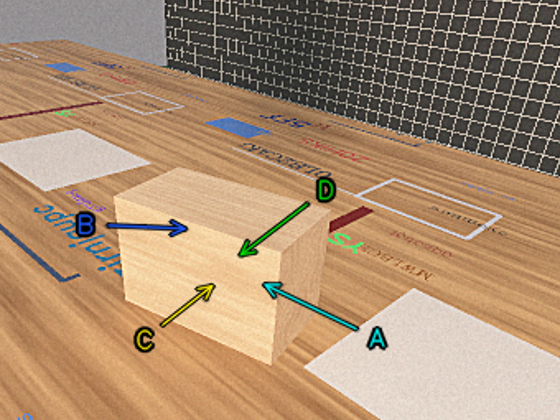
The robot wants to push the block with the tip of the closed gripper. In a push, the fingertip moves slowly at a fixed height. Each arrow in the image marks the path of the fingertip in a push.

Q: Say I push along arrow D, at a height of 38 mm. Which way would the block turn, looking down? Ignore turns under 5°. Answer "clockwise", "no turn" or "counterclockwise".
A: clockwise
